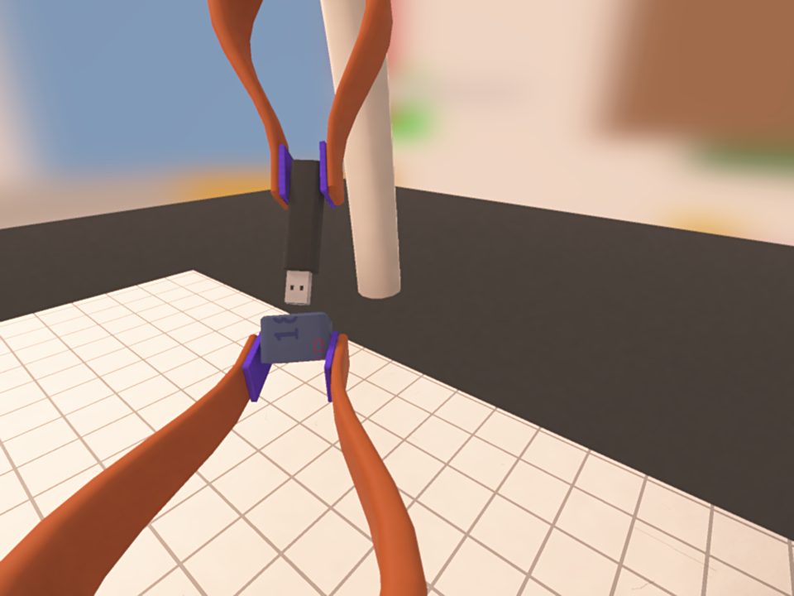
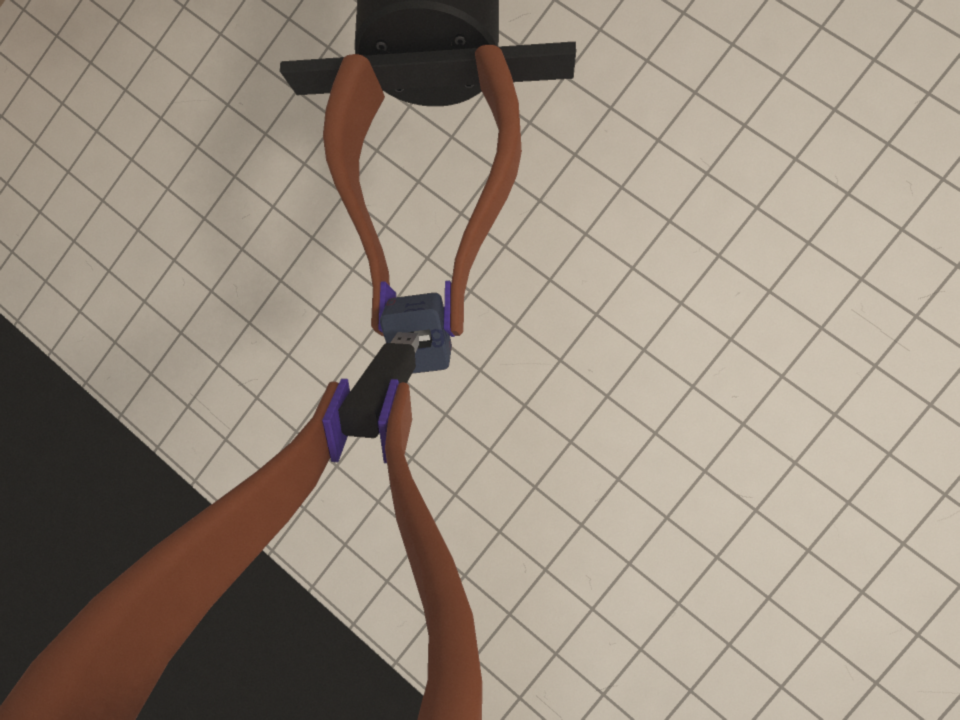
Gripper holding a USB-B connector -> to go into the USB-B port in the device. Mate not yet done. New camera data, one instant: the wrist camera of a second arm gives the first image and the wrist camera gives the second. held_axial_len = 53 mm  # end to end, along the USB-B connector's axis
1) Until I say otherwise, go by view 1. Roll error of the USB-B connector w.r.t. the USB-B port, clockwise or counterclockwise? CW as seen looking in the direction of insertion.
clockwise
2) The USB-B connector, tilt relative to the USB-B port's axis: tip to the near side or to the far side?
far side
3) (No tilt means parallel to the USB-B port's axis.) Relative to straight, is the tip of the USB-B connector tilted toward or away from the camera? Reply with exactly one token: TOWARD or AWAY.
AWAY
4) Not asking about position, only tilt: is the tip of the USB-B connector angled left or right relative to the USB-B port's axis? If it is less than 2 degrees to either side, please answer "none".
left
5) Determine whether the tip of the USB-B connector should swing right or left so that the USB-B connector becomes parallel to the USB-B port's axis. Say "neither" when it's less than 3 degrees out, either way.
right
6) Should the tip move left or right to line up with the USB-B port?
left
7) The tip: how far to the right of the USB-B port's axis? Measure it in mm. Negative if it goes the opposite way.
3.2
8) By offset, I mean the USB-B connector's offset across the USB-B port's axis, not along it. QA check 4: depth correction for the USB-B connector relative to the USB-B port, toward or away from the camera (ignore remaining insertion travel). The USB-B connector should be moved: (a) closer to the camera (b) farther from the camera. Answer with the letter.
b
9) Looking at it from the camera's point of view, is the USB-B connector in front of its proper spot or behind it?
front
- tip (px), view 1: [298, 304]
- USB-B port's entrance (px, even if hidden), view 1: [290, 318]
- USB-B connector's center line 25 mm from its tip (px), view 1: [303, 237]
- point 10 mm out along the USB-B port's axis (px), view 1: [289, 291]
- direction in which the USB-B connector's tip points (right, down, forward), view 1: [-0.05, 0.99, -0.10]
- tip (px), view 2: [409, 340]
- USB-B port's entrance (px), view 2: [421, 339]
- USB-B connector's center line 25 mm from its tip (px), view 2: [388, 373]
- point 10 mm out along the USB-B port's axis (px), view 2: [418, 352]
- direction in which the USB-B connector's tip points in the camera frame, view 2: [0.14, -0.46, 0.87]
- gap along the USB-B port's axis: 4.6 mm
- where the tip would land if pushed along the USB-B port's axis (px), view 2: [410, 334]
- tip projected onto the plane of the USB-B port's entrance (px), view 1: [298, 316]
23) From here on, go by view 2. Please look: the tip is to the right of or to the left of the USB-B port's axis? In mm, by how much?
4.4 mm left
